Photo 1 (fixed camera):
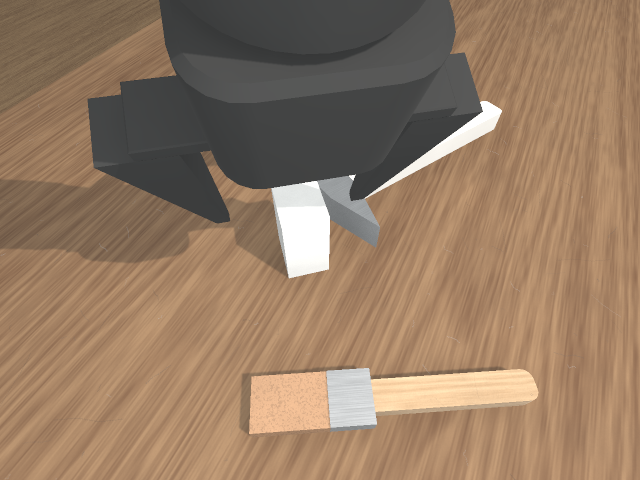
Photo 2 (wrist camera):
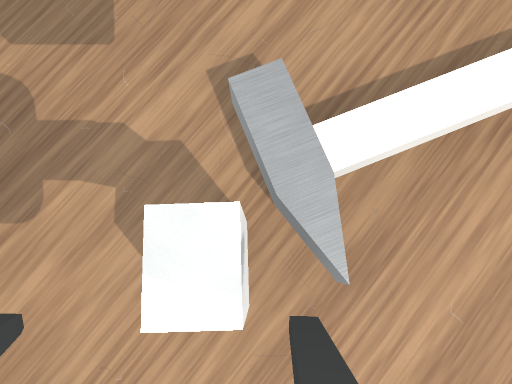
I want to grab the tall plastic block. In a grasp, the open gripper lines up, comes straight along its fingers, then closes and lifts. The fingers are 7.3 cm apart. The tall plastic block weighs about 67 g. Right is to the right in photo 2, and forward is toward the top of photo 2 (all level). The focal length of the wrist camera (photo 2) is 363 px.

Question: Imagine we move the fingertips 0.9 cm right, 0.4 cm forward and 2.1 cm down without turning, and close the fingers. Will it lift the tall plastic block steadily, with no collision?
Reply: Yes.

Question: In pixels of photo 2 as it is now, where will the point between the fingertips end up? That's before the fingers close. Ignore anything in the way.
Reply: (199, 298)

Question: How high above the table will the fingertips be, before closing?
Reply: 5.2 cm

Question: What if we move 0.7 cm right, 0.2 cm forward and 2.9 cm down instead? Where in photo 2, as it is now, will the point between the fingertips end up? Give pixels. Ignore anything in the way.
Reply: (198, 302)

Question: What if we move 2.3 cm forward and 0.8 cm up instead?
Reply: (151, 236)

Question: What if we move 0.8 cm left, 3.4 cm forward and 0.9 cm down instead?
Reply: (142, 204)

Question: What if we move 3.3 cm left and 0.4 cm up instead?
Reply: (26, 324)

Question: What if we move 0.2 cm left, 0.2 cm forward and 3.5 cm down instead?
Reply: (177, 299)

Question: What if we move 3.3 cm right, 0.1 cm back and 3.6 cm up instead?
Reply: (285, 363)

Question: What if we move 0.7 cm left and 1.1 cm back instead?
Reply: (127, 363)
